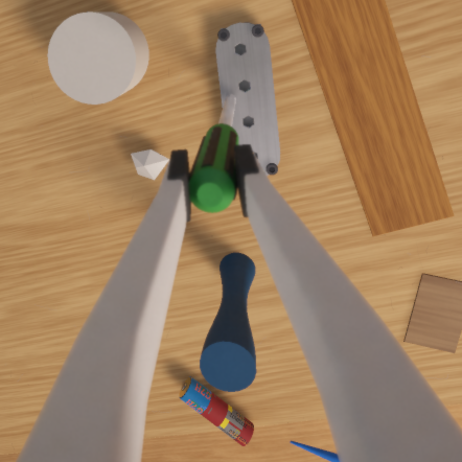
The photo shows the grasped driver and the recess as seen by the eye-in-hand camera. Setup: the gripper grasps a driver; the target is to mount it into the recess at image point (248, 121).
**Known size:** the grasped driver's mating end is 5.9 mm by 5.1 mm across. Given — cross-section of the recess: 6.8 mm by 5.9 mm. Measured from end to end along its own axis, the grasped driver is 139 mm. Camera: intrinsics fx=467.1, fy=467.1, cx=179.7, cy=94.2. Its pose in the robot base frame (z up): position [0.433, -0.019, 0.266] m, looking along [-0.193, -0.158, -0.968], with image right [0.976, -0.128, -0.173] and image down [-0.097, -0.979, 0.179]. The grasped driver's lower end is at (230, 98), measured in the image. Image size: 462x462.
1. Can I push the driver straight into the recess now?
No. Turn the driver 2 degrees counterclockwise, as seen from its back end. Shift the driver 10 mm right and 13 mm down in the image. Then guide it straight in.
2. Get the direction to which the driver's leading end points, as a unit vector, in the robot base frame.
[-0.03, 0.00, -1.00]
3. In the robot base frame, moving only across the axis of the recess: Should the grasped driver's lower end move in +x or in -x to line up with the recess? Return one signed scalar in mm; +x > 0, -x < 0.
8
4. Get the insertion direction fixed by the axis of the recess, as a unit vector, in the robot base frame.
[0.00, 0.00, -1.00]
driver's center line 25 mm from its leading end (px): (228, 107)
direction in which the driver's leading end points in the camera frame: [0.15, -0.18, 0.97]
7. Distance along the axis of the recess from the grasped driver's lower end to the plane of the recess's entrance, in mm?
Unclear when looking along the axis: probably 0 to 9 mm. A side view would settle it.
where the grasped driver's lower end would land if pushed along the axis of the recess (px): (230, 98)
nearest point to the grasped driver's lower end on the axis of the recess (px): (248, 122)
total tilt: 2 degrees
